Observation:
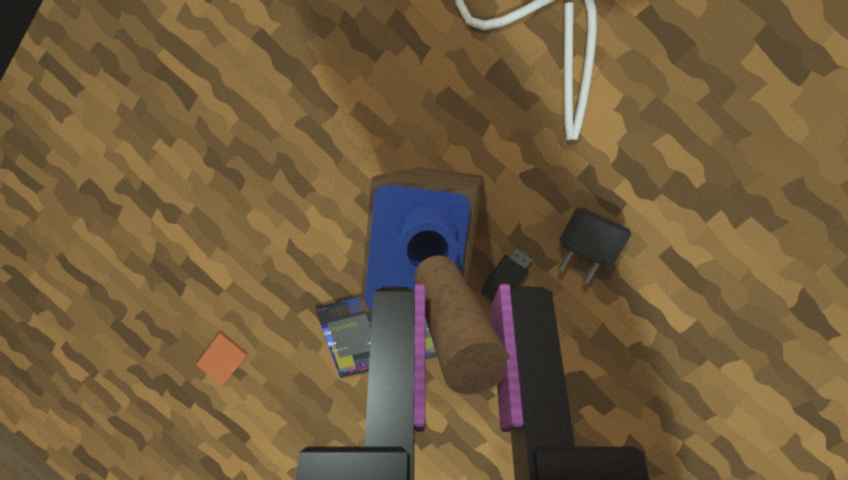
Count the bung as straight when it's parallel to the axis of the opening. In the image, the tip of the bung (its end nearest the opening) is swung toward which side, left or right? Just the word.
left
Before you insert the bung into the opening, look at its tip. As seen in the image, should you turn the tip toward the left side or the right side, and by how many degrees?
The right side, 12 degrees
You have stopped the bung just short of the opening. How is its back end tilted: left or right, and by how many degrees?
Right, 12°
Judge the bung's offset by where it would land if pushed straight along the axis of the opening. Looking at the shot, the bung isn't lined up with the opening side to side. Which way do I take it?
Left
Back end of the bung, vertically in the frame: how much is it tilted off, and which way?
16°, down
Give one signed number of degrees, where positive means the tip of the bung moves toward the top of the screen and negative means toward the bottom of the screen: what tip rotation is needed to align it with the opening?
-16
